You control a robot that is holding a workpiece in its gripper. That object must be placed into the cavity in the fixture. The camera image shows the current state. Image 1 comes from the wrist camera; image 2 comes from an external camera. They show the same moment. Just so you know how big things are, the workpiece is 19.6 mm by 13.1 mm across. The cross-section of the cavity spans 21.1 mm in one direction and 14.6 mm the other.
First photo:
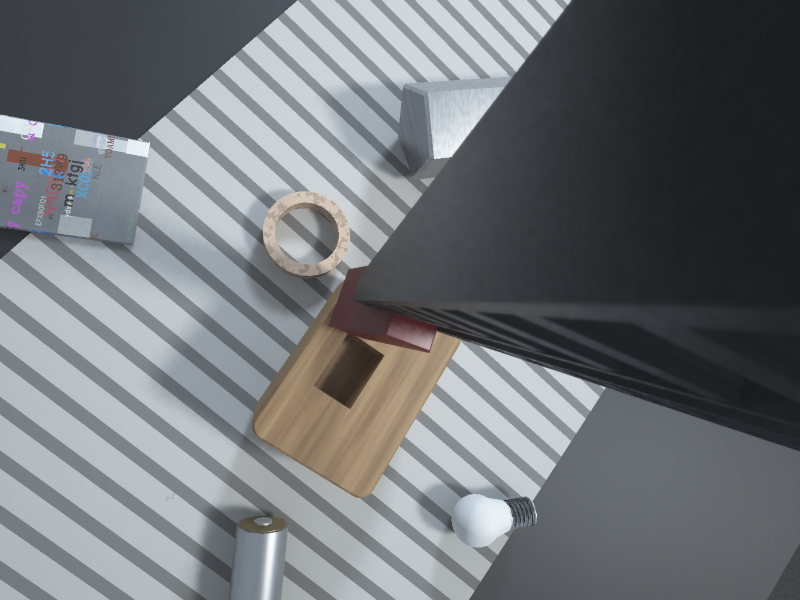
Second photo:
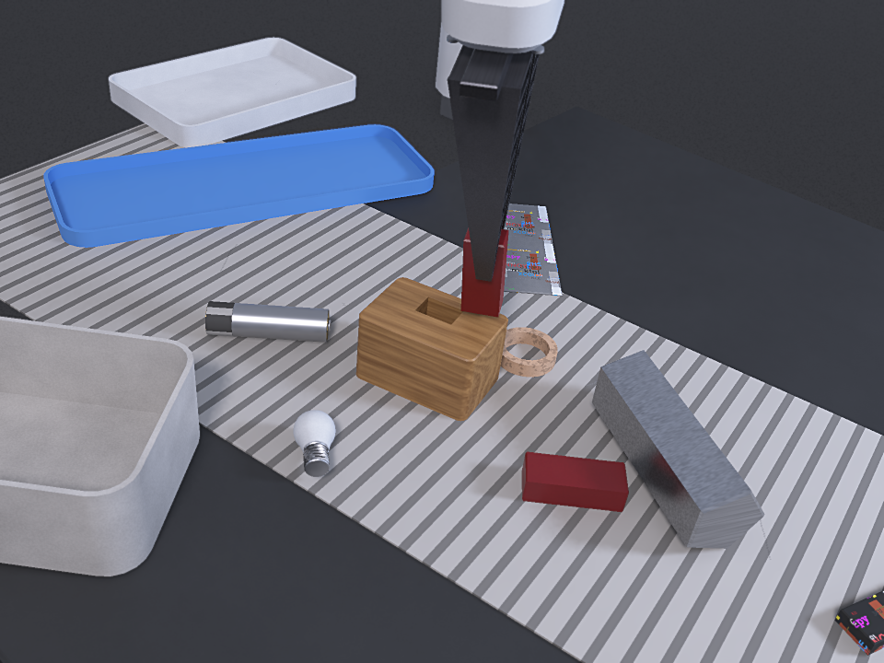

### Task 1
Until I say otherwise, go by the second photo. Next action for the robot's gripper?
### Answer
Swing the workpiece's back end 4° to the right and 9° away from the viewer, pivoting on its tip. Twist it 15° clockwise, as seen from its back end. Move the workpiece 21.4 mm to the left and 2.9 mm toward the viewer. Then guide it straight in.
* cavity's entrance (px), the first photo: [349, 370]
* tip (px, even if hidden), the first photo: [356, 304]
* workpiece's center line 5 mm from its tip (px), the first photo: [361, 304]
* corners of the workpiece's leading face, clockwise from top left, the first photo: [348, 271], [380, 284], [362, 336], [330, 324]
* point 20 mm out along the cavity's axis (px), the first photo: [361, 372]
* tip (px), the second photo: [482, 306]
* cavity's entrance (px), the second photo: [439, 310]
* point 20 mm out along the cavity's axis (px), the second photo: [443, 278]
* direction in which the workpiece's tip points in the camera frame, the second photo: [-0.01, 0.70, 0.71]
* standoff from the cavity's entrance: 4.1 mm
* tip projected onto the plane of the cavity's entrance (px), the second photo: [481, 312]
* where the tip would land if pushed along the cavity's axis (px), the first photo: [353, 305]

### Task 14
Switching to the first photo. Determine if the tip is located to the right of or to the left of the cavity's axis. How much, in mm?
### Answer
1.1 mm right

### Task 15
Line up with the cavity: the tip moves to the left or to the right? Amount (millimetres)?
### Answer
1.1 mm left
